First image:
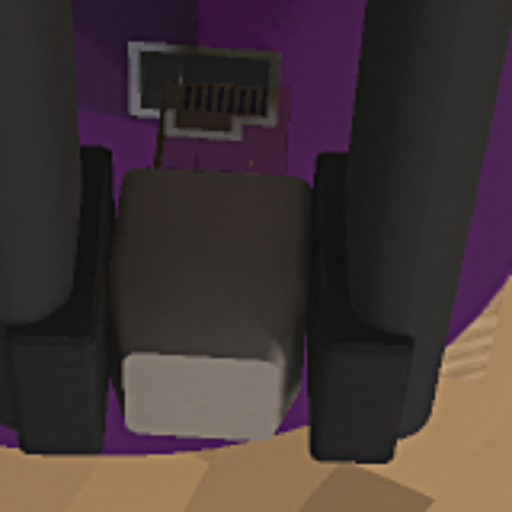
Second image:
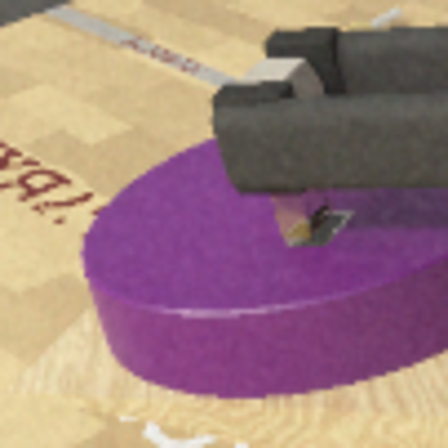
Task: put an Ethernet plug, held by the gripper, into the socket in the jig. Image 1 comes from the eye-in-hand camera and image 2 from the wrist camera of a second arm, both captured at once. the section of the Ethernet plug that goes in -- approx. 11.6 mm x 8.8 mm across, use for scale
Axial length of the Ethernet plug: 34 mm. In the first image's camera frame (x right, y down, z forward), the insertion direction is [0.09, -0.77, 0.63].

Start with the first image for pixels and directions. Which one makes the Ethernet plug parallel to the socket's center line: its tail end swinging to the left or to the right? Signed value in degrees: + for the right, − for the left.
-1

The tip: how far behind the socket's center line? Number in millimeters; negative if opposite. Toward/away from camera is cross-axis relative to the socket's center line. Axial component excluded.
0.9
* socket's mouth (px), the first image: (203, 84)
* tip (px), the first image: (226, 110)
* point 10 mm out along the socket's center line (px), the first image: (193, 157)
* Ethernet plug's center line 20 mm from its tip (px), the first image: (212, 266)
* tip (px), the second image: (308, 225)
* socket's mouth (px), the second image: (319, 229)
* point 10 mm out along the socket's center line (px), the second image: (309, 185)
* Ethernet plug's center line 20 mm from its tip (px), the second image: (286, 137)
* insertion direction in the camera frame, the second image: [0.19, 0.84, 0.51]
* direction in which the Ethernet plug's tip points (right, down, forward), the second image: [0.19, 0.82, 0.54]
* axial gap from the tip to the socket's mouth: 2.2 mm
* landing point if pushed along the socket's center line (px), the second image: (310, 235)
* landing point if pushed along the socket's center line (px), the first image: (228, 95)
